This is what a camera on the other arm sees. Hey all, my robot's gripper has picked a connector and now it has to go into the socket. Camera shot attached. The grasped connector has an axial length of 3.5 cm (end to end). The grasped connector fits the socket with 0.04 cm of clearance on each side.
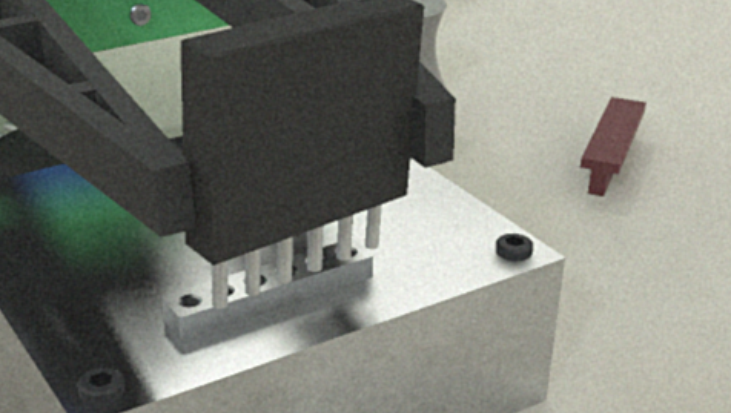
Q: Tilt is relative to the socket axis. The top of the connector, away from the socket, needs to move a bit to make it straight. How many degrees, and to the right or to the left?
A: 2° to the left
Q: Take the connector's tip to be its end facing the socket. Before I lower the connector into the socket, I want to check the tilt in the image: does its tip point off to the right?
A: No
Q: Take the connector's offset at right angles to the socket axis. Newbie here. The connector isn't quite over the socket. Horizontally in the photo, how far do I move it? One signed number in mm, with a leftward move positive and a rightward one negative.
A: +3.9 mm
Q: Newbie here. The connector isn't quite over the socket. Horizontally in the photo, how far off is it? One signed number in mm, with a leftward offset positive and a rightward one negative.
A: -3.9 mm
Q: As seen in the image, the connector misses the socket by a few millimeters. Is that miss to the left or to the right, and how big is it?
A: To the right, 3.9 mm
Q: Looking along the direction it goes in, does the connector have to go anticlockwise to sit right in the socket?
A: No
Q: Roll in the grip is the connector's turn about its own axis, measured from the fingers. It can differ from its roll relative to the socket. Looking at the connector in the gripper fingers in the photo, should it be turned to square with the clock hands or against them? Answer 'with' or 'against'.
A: with
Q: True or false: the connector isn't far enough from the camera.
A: True
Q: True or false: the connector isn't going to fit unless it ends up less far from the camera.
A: False
